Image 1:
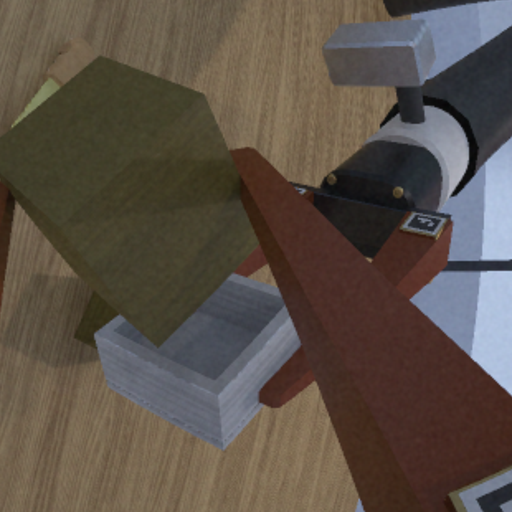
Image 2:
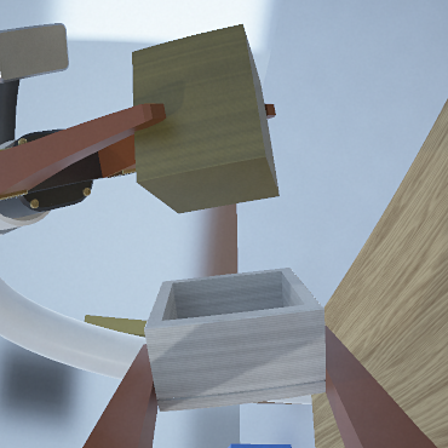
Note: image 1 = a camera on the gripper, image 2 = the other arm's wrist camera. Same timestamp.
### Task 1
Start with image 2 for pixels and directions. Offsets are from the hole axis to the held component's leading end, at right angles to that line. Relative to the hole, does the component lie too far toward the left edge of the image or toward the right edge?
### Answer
It lies too far toward the left edge.

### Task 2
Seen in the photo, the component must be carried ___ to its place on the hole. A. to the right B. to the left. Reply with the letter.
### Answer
A

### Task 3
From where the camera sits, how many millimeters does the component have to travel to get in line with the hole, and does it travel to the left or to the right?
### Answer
1 mm, to the right

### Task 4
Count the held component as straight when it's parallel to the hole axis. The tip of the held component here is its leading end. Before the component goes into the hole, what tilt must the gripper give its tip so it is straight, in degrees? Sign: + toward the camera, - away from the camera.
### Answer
-21.9°

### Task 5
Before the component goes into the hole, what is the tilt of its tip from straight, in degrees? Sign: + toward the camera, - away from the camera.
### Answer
+21.9°

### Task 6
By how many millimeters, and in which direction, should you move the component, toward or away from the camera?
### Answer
12 mm toward the camera
